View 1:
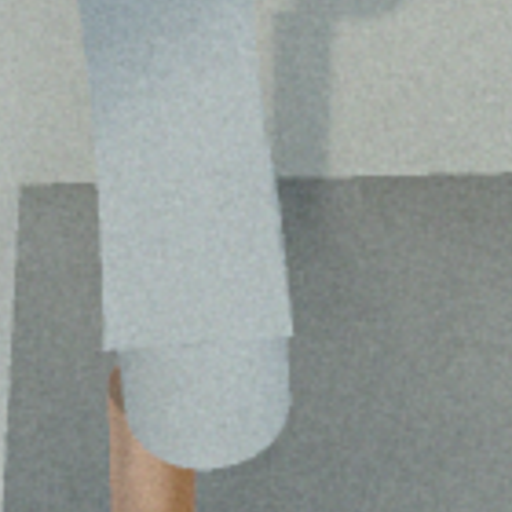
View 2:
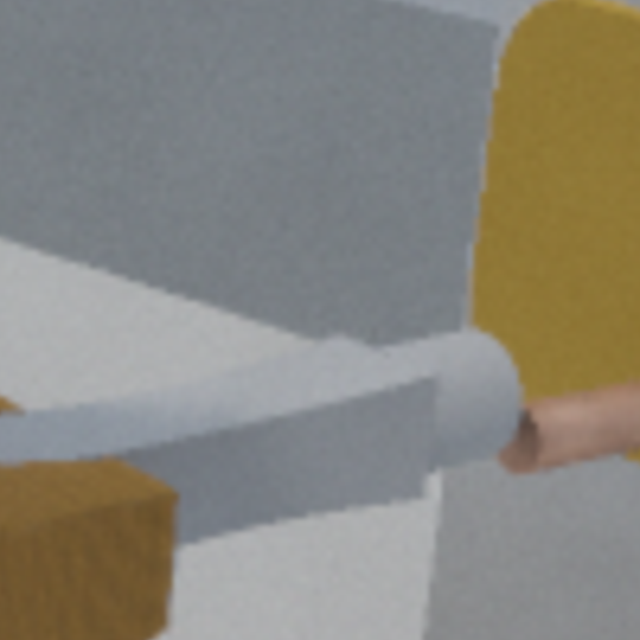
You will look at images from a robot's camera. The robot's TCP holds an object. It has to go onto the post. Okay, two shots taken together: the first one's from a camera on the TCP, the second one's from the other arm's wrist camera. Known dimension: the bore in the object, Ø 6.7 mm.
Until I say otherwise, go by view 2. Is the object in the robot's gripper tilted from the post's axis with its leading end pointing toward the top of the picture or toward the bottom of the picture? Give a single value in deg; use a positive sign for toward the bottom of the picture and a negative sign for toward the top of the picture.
-2

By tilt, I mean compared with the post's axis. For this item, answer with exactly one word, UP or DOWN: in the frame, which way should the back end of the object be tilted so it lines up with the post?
UP

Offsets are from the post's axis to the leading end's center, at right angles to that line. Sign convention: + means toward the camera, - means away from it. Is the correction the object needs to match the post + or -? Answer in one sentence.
The correction is +.

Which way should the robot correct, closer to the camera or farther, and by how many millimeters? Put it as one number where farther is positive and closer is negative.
-2 mm

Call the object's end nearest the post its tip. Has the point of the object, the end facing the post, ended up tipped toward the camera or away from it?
Away from it

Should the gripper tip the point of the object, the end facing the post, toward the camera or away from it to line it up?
Toward the camera

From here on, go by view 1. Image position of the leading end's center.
[207, 402]

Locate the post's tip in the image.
[151, 384]

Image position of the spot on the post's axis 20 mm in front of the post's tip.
[149, 179]

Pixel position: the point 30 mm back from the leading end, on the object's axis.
[175, 76]

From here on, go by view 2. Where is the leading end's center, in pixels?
[476, 394]

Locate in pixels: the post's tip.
[515, 440]

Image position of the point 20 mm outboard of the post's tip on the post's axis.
[351, 474]

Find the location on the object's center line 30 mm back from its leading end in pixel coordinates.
[237, 451]

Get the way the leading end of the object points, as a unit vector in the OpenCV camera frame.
[0.72, -0.30, 0.62]

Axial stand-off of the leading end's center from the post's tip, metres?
0.002 m

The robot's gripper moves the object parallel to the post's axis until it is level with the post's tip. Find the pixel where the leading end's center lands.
[491, 391]

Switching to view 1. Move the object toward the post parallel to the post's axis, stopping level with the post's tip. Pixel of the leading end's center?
[207, 421]

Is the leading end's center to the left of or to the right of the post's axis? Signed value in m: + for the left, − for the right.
-0.004

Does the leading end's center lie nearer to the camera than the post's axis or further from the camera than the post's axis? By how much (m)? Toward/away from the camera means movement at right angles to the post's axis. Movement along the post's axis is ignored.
nearer, 0.003 m

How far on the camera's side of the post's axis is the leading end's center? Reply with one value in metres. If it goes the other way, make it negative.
0.003
